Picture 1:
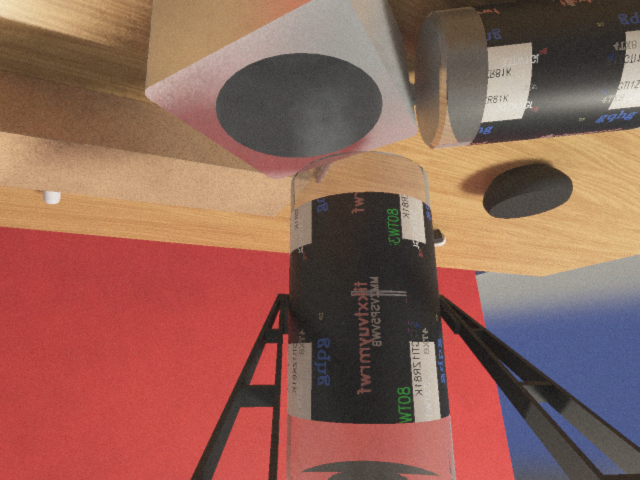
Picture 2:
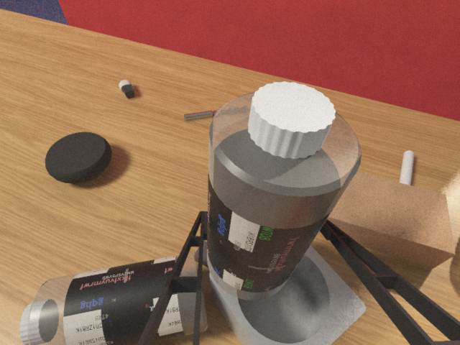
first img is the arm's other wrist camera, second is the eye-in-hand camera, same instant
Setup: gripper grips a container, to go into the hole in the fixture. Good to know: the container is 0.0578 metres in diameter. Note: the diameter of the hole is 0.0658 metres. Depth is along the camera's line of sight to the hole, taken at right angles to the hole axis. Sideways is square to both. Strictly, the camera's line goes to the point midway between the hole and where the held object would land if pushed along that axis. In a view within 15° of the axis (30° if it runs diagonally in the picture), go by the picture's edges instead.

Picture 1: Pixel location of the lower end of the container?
(358, 182)
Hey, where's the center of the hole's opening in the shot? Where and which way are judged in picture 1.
(300, 115)
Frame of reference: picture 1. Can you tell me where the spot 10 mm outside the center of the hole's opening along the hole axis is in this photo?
(301, 137)
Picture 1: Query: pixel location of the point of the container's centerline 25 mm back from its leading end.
(360, 237)
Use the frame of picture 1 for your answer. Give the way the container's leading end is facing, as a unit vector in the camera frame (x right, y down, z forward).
[-0.01, -0.96, 0.28]
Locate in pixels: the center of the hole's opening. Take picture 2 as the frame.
(282, 289)
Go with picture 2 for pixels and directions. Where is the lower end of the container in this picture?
(249, 256)
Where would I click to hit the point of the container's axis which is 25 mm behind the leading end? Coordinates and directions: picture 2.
(254, 239)
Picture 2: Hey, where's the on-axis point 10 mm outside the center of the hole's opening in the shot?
(285, 285)
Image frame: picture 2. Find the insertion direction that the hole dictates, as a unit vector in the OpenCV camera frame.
[-0.02, 0.63, 0.78]
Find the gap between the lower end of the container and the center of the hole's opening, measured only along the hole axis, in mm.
21.9
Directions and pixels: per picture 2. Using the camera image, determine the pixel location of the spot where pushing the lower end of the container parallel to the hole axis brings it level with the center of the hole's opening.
(247, 268)
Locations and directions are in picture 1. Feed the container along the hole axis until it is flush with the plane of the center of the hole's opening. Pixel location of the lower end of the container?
(353, 138)
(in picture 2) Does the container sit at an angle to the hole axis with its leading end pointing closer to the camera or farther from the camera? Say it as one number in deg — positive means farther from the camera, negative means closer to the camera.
-2.9
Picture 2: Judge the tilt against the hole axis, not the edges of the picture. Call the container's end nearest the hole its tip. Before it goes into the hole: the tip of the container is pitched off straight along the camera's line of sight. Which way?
Toward the lens
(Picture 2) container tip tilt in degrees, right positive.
-2.1
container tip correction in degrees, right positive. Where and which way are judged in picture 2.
2.1
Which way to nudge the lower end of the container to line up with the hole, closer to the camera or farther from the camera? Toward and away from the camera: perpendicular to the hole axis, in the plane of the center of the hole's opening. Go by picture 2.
closer
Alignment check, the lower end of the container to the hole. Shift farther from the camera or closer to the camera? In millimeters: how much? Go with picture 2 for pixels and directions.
4.4 mm closer
